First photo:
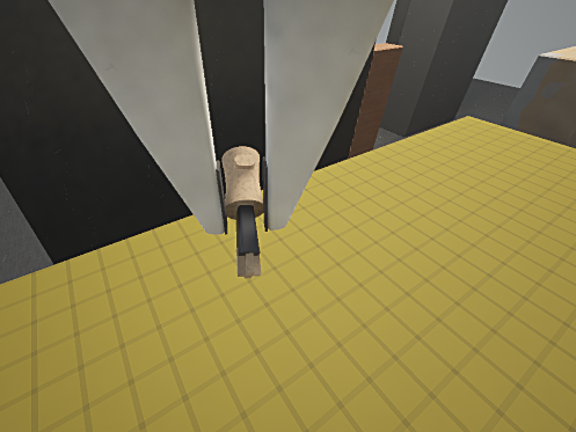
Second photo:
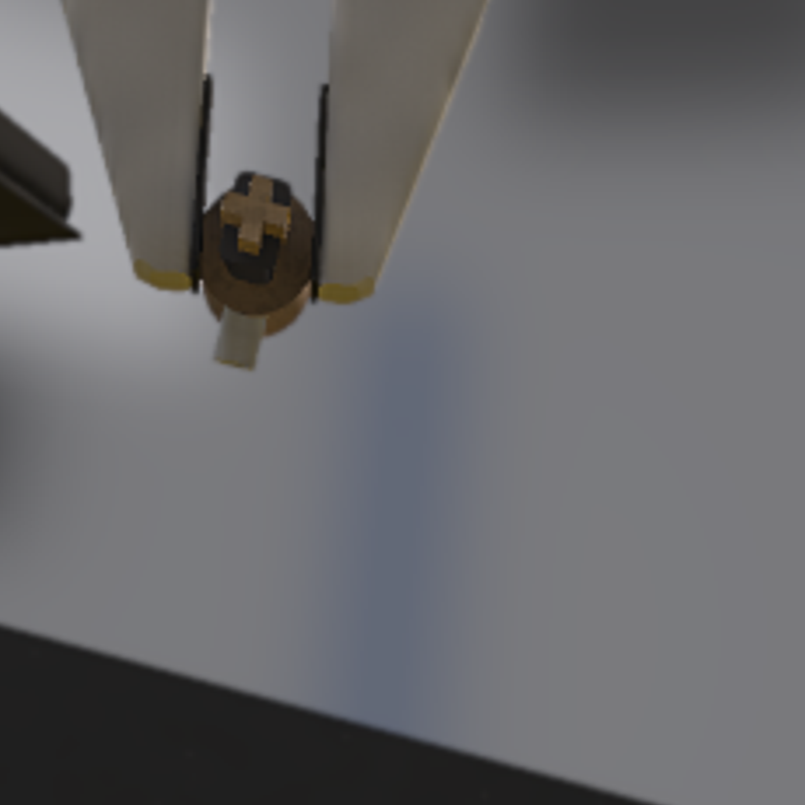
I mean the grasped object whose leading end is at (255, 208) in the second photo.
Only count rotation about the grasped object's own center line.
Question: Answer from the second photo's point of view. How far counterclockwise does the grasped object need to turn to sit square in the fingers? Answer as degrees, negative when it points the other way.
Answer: 10
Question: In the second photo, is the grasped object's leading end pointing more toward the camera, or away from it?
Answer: toward
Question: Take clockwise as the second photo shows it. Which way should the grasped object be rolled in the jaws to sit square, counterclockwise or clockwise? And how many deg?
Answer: counterclockwise, 10°
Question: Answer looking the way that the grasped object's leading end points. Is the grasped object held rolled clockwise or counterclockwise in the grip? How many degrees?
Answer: counterclockwise, 10°
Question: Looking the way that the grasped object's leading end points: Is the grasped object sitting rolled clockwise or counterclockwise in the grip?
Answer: counterclockwise
